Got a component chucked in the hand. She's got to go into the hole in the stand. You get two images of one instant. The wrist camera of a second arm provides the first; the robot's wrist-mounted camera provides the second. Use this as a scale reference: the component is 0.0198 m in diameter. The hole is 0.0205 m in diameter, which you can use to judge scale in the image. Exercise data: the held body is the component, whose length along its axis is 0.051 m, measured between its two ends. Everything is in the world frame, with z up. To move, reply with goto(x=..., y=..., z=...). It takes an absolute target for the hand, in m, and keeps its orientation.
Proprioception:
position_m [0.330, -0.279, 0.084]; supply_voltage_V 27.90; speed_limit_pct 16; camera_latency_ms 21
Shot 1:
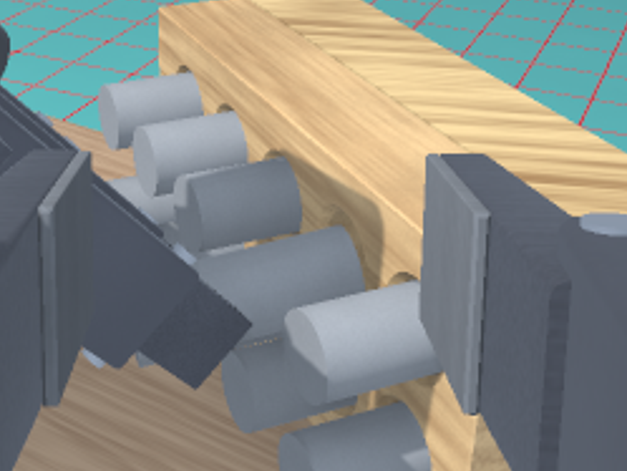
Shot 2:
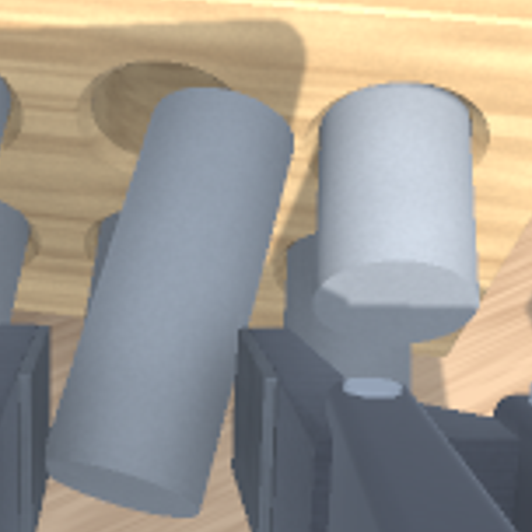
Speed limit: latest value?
16%
